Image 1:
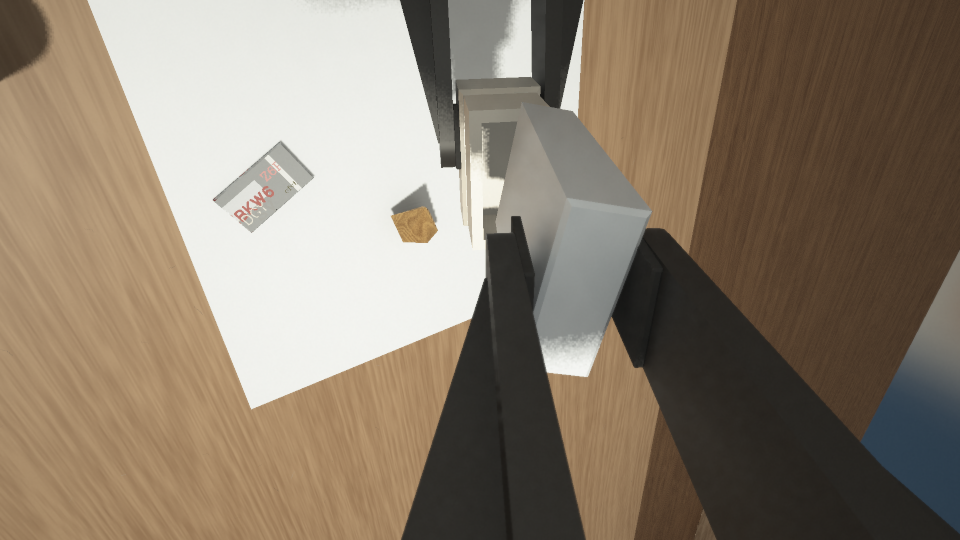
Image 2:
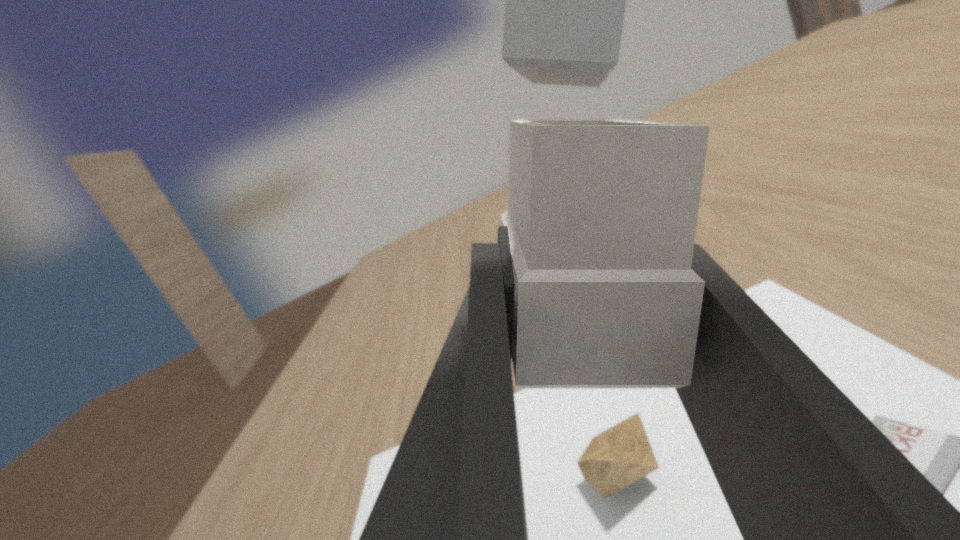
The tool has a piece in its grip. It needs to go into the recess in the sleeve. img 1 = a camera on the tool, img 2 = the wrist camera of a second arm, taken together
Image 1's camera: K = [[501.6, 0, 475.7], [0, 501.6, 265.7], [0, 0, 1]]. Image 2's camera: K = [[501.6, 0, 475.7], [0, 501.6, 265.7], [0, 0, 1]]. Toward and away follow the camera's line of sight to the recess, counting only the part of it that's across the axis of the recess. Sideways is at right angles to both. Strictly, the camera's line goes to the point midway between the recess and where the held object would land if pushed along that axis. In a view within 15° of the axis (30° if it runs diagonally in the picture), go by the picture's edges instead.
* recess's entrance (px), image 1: [508, 183]
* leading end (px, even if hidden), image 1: [531, 168]
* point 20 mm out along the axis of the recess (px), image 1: [520, 211]
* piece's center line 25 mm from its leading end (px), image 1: [544, 204]
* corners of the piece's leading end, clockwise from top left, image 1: [523, 105], [567, 113], [538, 223], [498, 218]
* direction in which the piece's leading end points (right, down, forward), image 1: [-0.03, -0.51, 0.86]
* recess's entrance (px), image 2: [585, 122]
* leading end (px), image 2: [562, 78]
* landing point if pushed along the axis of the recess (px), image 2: [560, 123]
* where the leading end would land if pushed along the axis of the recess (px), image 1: [527, 160]
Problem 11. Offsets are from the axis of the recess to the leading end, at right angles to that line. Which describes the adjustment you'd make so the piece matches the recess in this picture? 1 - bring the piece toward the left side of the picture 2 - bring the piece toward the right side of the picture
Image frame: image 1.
1
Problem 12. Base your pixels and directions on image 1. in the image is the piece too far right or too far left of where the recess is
too far right
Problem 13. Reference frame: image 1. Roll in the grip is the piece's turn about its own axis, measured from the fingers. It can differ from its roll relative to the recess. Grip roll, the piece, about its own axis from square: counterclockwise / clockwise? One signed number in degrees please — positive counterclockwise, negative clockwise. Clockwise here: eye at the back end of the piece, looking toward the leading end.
-11
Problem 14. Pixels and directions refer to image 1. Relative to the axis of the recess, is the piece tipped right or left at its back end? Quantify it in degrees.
3° left
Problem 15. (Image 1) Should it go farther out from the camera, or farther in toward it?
Farther out from the camera, 4 mm.
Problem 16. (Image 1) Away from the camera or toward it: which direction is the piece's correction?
Away from the camera.
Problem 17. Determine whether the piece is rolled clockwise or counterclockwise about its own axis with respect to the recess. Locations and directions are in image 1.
clockwise
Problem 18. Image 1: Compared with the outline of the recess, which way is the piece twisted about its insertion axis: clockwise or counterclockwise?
It's twisted clockwise.
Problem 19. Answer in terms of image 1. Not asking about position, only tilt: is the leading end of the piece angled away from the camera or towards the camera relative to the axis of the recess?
away
